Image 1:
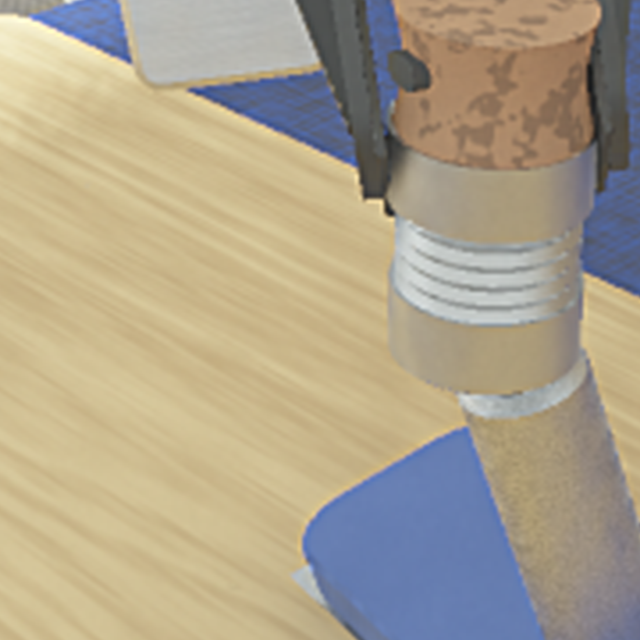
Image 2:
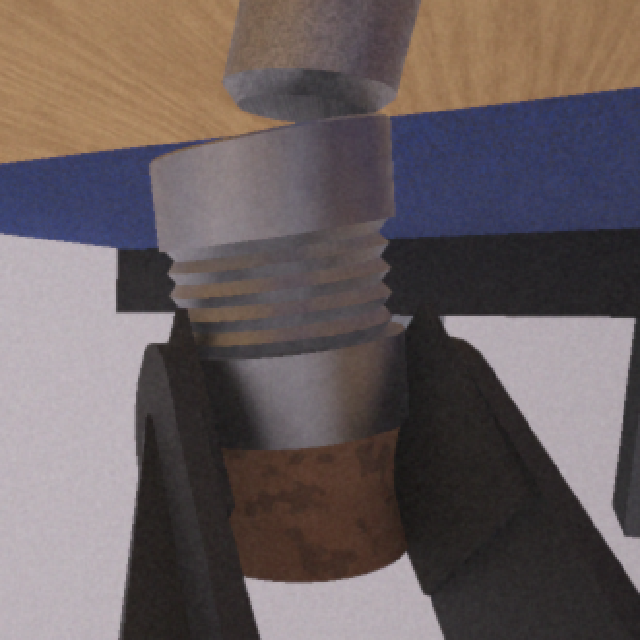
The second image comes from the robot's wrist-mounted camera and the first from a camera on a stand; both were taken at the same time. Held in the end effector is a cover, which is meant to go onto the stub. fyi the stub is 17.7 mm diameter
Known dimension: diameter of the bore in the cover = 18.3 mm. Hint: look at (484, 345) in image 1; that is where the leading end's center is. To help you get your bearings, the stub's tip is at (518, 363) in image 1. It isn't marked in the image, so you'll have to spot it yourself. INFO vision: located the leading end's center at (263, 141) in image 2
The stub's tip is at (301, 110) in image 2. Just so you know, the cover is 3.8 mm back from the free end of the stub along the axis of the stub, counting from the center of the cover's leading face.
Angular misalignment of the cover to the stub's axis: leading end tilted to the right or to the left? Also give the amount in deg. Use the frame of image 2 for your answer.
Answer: left, 17°
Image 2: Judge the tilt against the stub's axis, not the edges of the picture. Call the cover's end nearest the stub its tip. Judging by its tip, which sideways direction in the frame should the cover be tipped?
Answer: Right
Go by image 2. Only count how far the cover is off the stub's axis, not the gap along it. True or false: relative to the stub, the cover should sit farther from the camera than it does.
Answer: True
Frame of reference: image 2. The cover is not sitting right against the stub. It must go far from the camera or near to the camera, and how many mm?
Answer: Far from the camera, by 1 mm.
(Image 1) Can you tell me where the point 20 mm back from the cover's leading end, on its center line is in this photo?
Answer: (489, 206)
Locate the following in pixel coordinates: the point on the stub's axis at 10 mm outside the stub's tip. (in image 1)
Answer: (497, 300)
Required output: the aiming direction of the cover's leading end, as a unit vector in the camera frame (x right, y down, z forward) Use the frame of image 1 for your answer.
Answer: [-0.11, 0.80, 0.59]
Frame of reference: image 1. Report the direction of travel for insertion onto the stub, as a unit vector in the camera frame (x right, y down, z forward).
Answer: [0.19, 0.74, 0.65]
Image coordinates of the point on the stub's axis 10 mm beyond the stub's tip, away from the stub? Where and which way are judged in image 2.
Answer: (279, 204)
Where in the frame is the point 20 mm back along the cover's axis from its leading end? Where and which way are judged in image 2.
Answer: (277, 323)
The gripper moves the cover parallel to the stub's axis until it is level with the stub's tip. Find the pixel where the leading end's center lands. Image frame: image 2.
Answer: (271, 104)
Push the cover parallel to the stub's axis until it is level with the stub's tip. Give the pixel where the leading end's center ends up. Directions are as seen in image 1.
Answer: (492, 369)
